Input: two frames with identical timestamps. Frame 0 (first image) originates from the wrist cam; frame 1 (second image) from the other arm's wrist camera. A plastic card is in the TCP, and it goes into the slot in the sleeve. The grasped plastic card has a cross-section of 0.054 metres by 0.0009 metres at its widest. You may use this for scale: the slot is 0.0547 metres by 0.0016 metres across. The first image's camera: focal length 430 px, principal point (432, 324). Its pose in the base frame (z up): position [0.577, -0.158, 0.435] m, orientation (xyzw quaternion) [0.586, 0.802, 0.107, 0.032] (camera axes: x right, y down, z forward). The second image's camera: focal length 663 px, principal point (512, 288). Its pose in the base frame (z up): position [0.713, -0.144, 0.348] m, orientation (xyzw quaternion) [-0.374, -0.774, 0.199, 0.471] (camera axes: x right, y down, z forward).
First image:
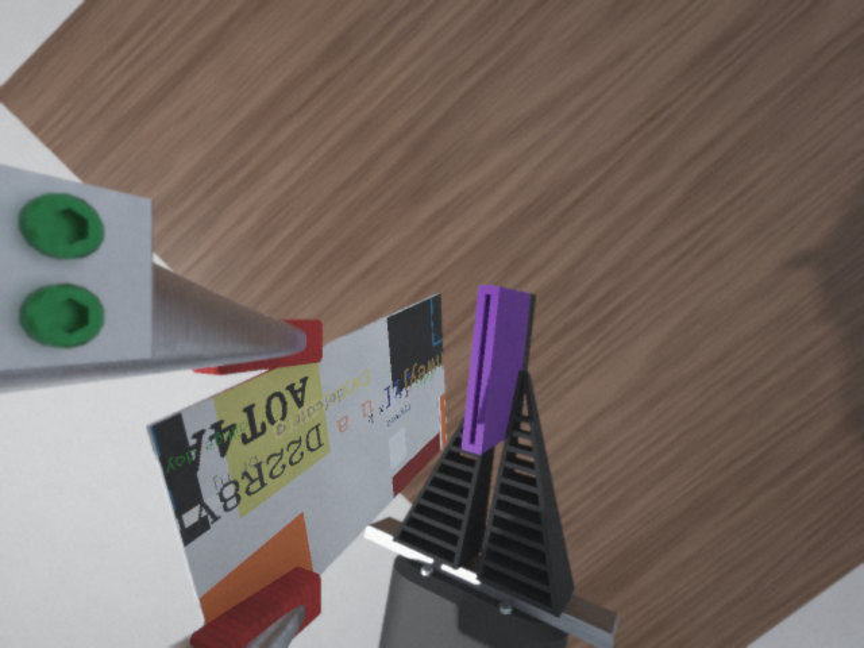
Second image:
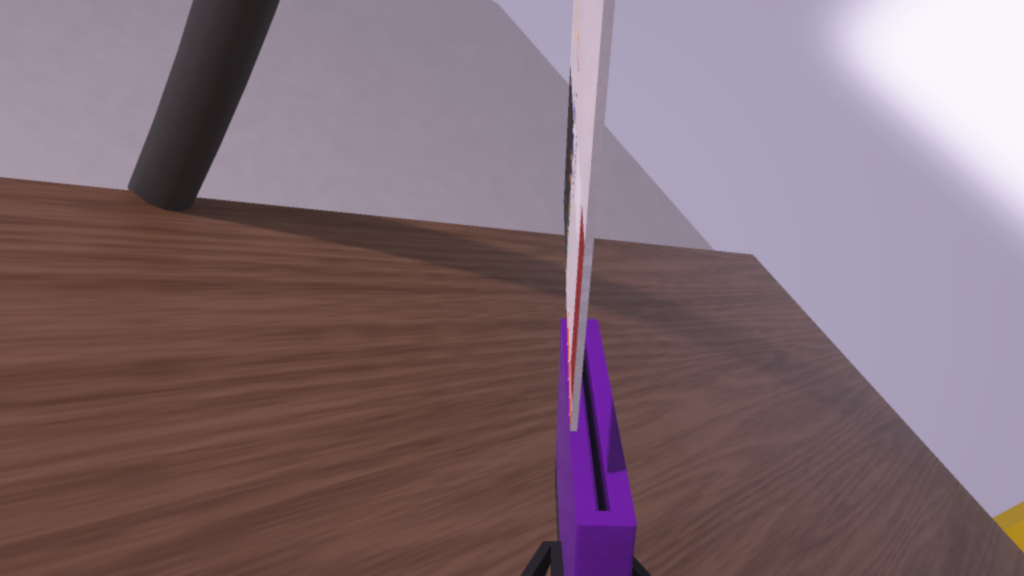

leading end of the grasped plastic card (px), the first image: (443, 372)
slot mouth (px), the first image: (480, 369)
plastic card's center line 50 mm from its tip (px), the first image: (336, 453)
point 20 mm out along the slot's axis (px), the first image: (454, 374)
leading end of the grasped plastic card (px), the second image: (569, 295)
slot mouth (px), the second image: (589, 397)
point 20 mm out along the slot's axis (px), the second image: (596, 293)
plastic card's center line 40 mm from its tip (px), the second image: (583, 55)
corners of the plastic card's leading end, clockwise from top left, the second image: (563, 206), (568, 206), (576, 423), (569, 423)
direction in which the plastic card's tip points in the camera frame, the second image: [0.01, 0.75, 0.66]
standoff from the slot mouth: 19.6 mm
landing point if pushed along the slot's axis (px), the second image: (564, 397)
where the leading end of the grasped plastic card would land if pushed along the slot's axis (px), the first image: (469, 367)

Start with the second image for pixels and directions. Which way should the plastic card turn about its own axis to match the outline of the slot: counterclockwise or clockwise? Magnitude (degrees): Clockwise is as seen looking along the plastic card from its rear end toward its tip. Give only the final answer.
counterclockwise, 1 degree

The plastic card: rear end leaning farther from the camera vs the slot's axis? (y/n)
no

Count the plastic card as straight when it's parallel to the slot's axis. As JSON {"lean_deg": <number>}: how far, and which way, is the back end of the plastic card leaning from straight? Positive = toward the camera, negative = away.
{"lean_deg": 17}

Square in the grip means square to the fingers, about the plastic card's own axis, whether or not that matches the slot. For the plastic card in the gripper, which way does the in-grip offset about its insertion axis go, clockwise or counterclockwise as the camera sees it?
clockwise

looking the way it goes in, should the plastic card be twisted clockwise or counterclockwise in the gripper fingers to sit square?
counterclockwise

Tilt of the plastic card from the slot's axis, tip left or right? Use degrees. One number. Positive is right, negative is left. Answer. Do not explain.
-1

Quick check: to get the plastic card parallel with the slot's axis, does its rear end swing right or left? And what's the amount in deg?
left, 1 degree

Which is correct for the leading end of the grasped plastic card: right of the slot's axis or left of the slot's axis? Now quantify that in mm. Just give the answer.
left, 4.4 mm

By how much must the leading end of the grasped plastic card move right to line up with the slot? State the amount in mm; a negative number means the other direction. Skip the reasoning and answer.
4.4

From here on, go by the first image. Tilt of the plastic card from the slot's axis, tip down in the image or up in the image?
up

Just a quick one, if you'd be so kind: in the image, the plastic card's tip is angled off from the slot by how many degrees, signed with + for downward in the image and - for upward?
-16°
